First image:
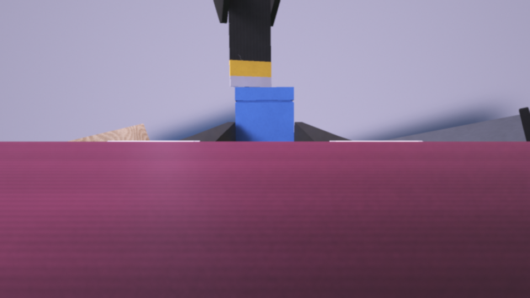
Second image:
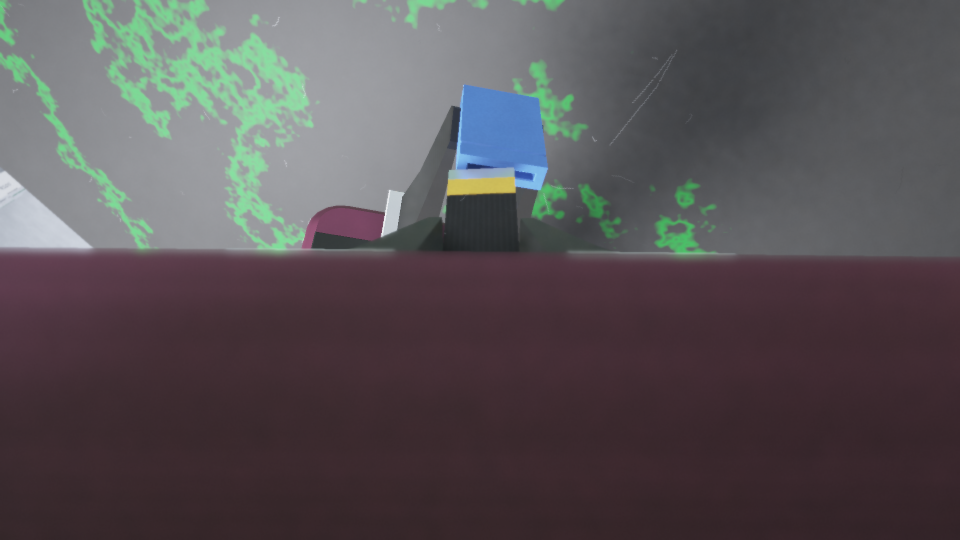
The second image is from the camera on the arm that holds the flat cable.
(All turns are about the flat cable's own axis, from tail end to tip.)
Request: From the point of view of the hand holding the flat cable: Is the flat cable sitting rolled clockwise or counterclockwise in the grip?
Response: Counterclockwise

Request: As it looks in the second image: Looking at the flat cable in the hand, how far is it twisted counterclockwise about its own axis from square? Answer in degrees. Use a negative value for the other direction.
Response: 3
